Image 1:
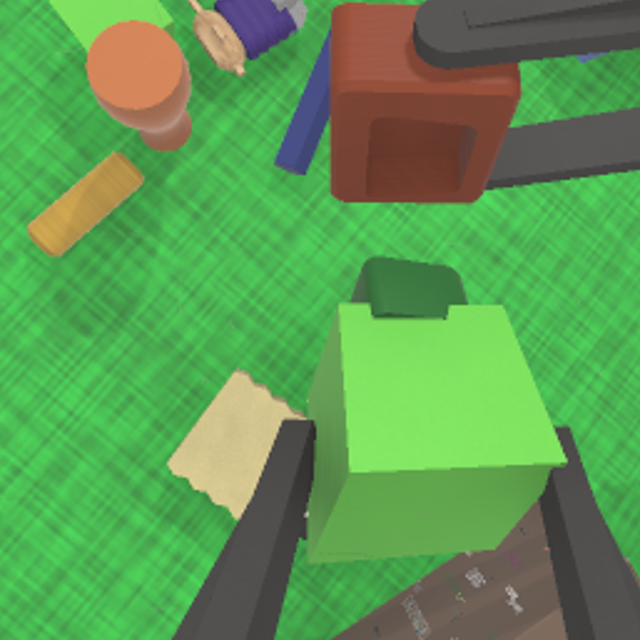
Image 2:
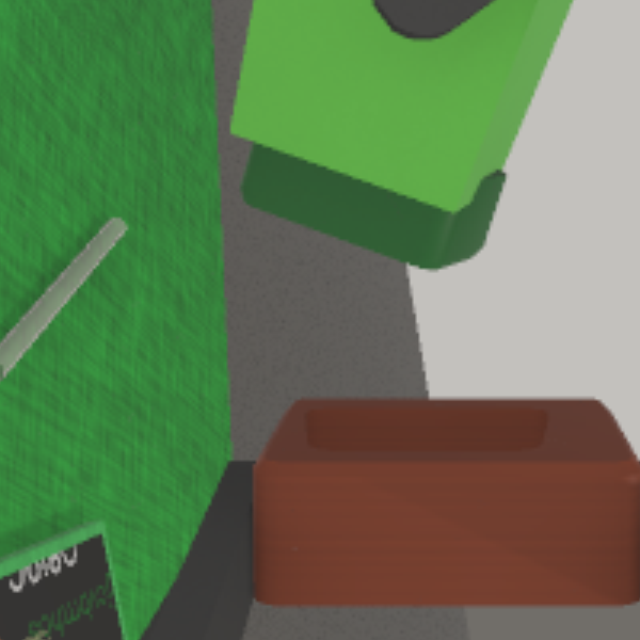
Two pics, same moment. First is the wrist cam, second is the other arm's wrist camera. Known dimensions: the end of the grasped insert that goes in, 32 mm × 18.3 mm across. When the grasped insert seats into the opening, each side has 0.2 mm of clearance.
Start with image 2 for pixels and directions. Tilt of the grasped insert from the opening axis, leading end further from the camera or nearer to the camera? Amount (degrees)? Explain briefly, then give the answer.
If it were straight, the grasped insert would be seen about 85° from end-on
It's seen about 77° from end-on
Its back end leans 85 - 77 = 8° nearer to the camera, so its leading end points further from the camera
Answer: Further, 8 deg
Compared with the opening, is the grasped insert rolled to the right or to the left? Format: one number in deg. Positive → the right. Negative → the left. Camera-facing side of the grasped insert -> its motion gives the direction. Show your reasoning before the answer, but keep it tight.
Across its leading end, its midline runs from (249, 187) to (461, 265)
Matched to the opening, that would run from (242, 191) to (464, 260)
So it's rolled about 12° to the left
Answer: -12
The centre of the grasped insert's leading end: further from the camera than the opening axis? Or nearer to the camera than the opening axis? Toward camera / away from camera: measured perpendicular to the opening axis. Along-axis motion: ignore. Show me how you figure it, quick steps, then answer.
Image 2: leading end at (353, 226), opening at (426, 428)
Image 1: leading end at (394, 309), opening at (418, 161)
Let g be the gap along the axis, d the offset away from image 2's camera, and s the offset to the right in image 2
s ≈ -9.2 mm
In image 2 it looks 25.3 mm out along the axis: 0.96 g + 0.27 d + 0.01 s = 25.3
In image 1 it looks -5.1 mm across the axis (right is positive): -1.0 d + 0.05 s = -5.1
Solving: g = 25.1 mm, d = 4.6 mm
Answer: Further
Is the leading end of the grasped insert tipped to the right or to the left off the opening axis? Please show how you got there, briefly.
Leading end at (353, 226)
20 mm back along its center line: (399, 78)
If it were straight, that would be at (353, 70)
The difference has a component of 46.3 px to the right
At about 7.87 px/mm, that's 46.3 / 7.87 = 5.9 mm
Its back end leans asin(5.9 / 20) = 17° that way, so its leading end points to the left
Answer: Left
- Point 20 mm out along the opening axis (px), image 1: (421, 265)
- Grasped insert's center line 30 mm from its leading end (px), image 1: (422, 469)
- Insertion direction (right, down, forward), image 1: [-0.02, -0.91, 0.42]
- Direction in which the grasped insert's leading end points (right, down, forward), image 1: [-0.16, -0.73, 0.66]
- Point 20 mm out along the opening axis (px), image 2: (426, 269)
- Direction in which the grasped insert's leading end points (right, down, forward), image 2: [-0.30, 0.94, 0.15]
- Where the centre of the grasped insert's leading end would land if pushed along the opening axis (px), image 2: (354, 419)
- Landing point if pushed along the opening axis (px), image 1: (392, 183)
